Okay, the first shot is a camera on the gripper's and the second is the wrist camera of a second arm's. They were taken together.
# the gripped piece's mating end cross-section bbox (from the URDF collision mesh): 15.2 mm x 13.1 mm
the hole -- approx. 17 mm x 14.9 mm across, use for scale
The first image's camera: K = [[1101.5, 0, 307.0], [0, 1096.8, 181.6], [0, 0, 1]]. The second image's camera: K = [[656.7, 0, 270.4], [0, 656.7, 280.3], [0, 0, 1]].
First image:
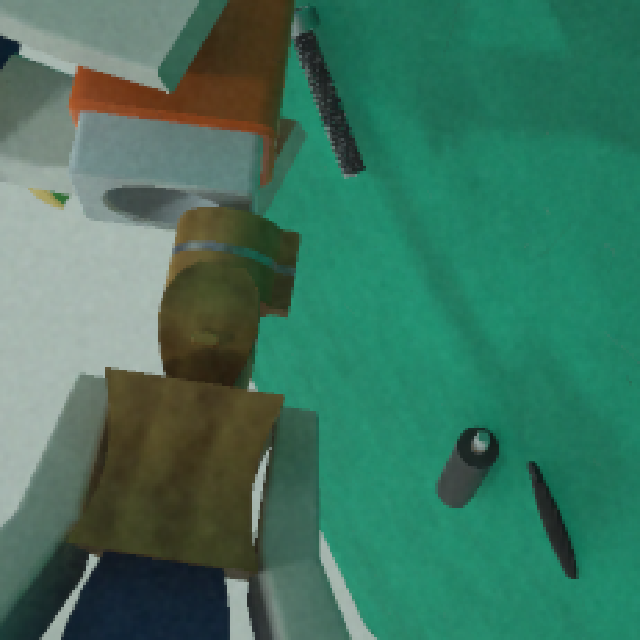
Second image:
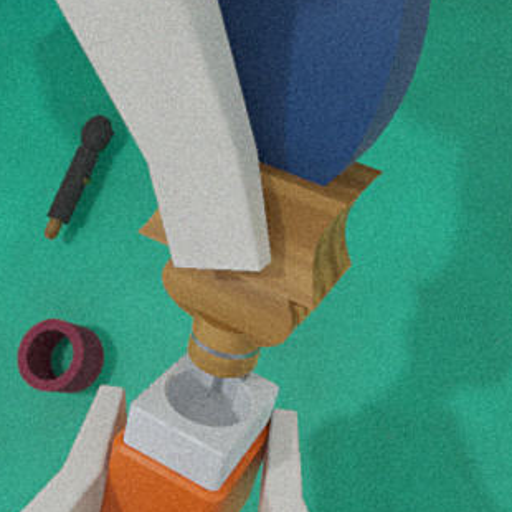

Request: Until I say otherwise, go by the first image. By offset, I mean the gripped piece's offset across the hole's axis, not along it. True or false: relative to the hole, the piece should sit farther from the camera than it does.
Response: True
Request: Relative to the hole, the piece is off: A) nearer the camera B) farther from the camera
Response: A
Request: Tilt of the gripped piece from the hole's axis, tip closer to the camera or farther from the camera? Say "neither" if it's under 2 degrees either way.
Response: neither
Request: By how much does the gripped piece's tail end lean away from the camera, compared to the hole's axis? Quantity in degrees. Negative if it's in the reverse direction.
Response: -1
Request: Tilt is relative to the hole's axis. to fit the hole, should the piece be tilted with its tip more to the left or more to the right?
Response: left
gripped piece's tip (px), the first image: (231, 225)
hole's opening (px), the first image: (164, 208)
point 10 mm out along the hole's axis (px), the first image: (151, 285)
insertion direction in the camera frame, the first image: [0.12, -0.93, 0.35]
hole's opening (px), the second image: (210, 394)
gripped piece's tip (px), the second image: (222, 356)
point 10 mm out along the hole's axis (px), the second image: (223, 348)
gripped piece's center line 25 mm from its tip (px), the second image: (251, 237)
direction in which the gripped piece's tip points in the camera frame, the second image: [-0.23, 0.84, 0.49]
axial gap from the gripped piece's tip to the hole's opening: 1.9 mm
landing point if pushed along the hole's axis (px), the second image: (220, 364)
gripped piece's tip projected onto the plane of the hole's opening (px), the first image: (233, 211)
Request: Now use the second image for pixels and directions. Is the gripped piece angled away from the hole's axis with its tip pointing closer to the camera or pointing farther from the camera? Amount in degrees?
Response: 1 degree farther
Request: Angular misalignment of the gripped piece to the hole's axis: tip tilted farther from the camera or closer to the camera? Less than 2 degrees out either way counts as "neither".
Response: neither
